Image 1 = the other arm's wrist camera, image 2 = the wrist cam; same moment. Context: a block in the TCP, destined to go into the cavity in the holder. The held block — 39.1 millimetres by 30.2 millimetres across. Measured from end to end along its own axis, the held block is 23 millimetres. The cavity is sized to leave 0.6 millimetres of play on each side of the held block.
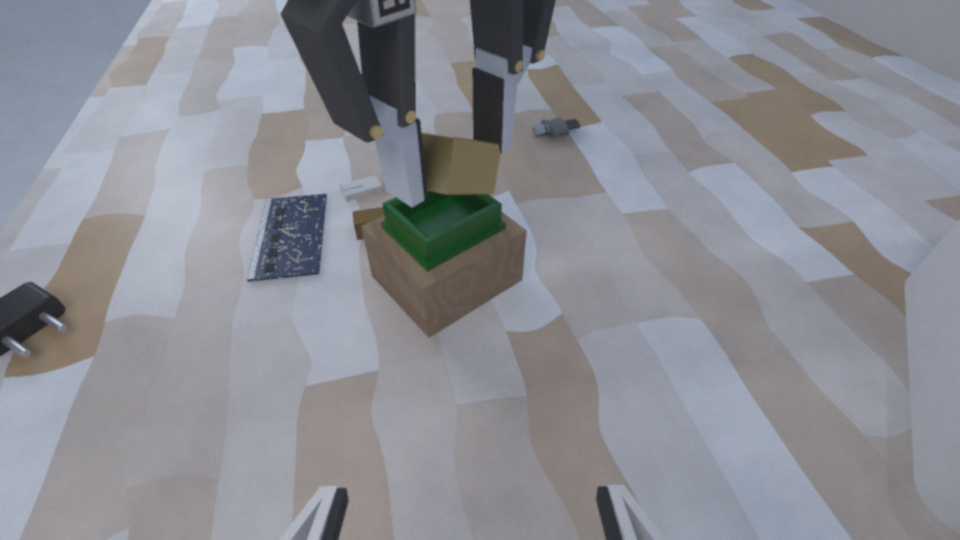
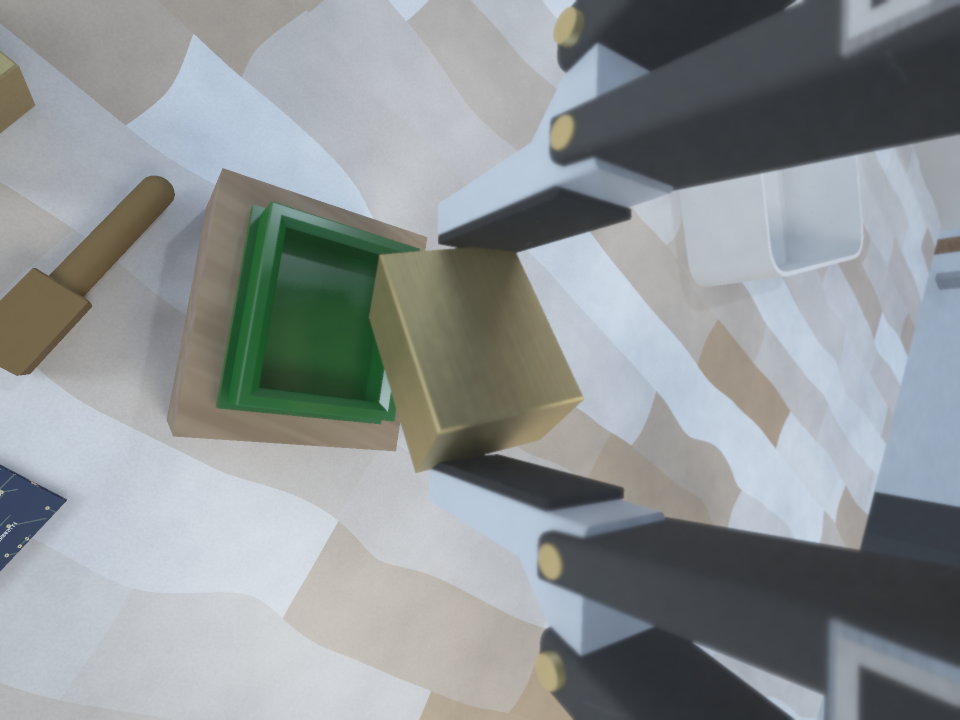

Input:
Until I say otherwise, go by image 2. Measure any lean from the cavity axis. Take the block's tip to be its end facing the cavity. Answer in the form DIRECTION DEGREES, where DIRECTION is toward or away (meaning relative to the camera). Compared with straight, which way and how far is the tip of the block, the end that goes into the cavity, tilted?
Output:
away 14

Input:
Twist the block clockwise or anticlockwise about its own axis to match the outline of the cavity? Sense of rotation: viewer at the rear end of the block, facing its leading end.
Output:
clockwise

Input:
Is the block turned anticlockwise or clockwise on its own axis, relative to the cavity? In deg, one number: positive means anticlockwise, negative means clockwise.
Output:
16

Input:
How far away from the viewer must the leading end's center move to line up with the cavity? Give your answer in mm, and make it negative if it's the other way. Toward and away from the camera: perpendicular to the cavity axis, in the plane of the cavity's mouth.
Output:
-18

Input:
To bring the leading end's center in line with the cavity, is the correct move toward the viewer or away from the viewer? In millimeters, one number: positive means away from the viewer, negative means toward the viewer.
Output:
-18

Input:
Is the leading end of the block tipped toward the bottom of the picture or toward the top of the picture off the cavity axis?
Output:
down

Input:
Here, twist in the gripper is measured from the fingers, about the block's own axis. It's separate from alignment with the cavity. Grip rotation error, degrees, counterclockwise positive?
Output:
+13°
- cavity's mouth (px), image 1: (442, 202)
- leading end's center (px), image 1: (445, 188)
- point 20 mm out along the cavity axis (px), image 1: (440, 171)
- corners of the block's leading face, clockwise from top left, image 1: (393, 182), (443, 184), (492, 194), (446, 194)
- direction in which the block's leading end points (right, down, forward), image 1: [-0.14, 0.96, 0.24]
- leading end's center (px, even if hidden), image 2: (452, 378)
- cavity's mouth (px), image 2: (337, 318)
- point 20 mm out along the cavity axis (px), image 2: (366, 312)
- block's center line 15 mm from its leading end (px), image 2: (469, 346)
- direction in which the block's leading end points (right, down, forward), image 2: [-0.27, 0.48, 0.84]
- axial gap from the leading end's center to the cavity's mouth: 26 mm
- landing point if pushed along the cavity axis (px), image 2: (403, 375)
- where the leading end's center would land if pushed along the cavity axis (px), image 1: (447, 232)

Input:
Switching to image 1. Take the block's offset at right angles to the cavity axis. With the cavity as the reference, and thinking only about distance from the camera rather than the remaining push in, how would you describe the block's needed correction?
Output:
Further from the camera

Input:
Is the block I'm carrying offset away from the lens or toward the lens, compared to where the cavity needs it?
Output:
It's offset toward the lens.
